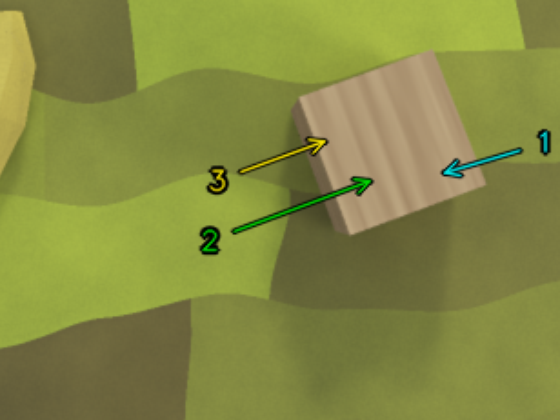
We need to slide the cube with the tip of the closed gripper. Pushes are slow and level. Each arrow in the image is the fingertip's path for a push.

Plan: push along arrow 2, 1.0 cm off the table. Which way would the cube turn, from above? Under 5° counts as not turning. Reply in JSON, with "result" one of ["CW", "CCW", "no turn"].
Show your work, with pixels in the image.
The push goes from (234, 231) to (369, 181).
In the image, it goes mostly right.
The center of mass is at (381, 144). Projected to the push's height, it's at (376, 146).
The push's line passes below the center of mass.
Pushing right, below the center of mass, turns it counterclockwise.
Answer: {"result": "CCW"}
